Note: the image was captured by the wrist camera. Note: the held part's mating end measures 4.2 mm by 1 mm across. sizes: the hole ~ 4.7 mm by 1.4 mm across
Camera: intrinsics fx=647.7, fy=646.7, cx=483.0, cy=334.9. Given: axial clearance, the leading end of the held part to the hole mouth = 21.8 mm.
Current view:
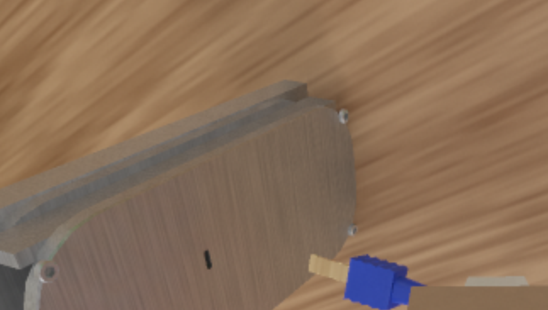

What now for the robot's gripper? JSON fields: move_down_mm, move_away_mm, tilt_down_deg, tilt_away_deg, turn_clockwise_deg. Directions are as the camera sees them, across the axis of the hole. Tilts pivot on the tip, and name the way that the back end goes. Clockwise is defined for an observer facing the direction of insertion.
{"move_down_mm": 5.2, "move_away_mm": -8.3, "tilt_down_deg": -3, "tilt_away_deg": -2, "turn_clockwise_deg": -21}
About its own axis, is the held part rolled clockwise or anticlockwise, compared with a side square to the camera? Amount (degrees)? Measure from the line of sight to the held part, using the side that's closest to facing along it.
Unclear from this view: somewhere between 5 degrees clockwise and 28 degrees anticlockwise. A closer look or another angle would help.
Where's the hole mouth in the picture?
(208, 259)
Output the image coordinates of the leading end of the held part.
(310, 262)
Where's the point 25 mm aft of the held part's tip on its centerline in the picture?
(403, 290)
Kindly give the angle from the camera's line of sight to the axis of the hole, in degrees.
51 degrees
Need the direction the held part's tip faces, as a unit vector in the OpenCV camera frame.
[-0.93, -0.29, 0.23]
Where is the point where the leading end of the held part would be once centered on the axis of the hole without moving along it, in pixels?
(286, 279)
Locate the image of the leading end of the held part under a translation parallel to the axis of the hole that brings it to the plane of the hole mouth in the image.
(235, 244)
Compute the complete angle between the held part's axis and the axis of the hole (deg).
3 degrees
